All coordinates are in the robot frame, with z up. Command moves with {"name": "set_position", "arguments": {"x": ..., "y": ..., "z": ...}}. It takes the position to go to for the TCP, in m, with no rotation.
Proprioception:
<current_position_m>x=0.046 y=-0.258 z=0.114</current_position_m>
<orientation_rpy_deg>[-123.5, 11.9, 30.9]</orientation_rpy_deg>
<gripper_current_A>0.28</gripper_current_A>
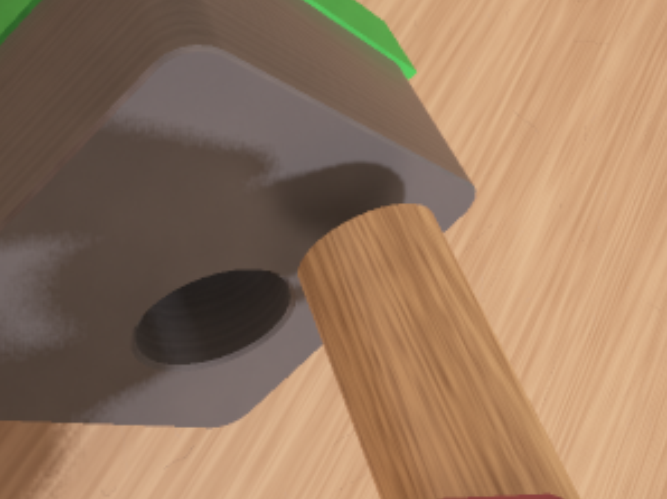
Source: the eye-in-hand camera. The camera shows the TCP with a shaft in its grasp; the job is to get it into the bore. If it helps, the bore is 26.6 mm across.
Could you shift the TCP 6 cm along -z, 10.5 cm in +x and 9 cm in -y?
{"name": "set_position", "arguments": {"x": 0.151, "y": -0.348, "z": 0.054}}

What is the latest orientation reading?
[-123.5, 11.9, 30.9]
